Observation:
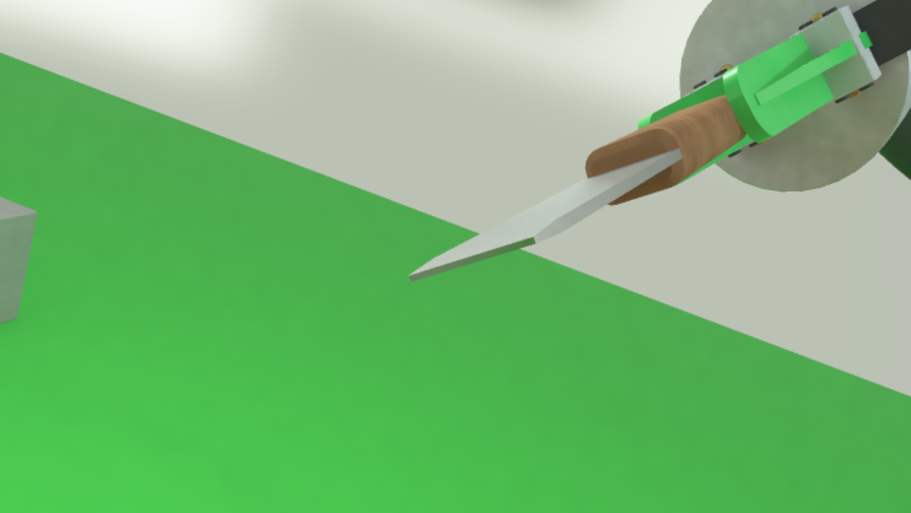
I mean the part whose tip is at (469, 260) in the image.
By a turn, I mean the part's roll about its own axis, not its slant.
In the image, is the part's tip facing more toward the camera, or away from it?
toward

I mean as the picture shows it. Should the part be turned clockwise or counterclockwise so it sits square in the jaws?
counterclockwise
